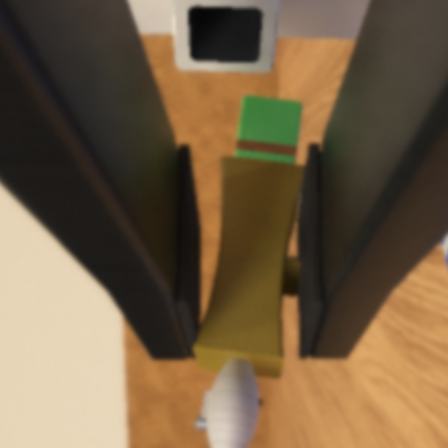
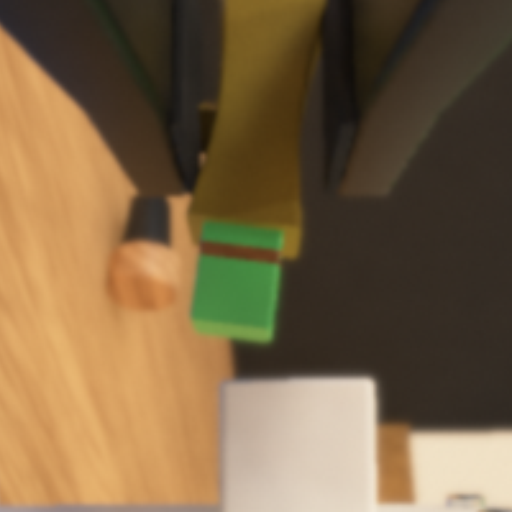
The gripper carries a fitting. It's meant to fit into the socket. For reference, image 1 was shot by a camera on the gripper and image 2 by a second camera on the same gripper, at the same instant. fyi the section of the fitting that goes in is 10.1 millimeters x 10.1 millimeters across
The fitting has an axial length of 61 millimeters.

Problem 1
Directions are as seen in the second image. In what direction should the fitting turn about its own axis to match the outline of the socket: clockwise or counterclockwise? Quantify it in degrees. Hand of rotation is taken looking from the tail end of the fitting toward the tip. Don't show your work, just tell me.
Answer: clockwise, 2°
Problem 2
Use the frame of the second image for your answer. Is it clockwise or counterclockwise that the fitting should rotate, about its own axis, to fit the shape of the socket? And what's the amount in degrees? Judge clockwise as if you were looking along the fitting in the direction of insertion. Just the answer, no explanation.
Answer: clockwise, 2°
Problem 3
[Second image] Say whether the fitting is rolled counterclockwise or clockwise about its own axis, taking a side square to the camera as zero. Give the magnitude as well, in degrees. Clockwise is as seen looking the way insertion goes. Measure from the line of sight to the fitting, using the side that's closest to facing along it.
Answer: clockwise, 3°
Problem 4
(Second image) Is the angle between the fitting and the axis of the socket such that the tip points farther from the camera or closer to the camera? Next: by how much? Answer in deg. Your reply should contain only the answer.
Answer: closer, 5°
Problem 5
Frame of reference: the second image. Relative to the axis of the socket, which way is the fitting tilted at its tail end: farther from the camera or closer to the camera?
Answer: farther
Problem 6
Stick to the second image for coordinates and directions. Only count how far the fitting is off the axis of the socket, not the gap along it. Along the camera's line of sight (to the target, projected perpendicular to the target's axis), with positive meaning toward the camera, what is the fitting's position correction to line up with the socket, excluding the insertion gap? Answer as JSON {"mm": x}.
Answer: {"mm": 9.9}
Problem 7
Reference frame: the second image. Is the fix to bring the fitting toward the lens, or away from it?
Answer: Toward the lens, 9.9 mm.
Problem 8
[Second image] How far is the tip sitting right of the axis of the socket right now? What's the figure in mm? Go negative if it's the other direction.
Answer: -7.9
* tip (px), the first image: (272, 114)
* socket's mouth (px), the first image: (225, 35)
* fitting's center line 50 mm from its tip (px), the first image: (235, 395)
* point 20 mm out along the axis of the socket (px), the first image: (224, 145)
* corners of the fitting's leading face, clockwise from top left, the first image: (244, 94), (301, 101), (297, 133), (244, 127)
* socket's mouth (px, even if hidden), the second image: (296, 382)
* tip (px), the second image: (231, 331)
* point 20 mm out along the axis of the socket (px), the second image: (295, 213)
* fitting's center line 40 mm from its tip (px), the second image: (270, 43)
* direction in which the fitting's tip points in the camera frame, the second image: [-0.13, 0.97, -0.20]
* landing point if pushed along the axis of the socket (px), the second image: (231, 387)
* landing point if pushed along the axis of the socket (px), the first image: (271, 79)
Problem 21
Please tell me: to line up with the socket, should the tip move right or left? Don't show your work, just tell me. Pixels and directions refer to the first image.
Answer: left
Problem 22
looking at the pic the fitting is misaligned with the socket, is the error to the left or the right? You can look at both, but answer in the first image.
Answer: to the right
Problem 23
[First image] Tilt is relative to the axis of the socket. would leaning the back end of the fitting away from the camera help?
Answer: no
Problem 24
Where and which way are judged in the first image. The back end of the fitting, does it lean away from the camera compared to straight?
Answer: Yes
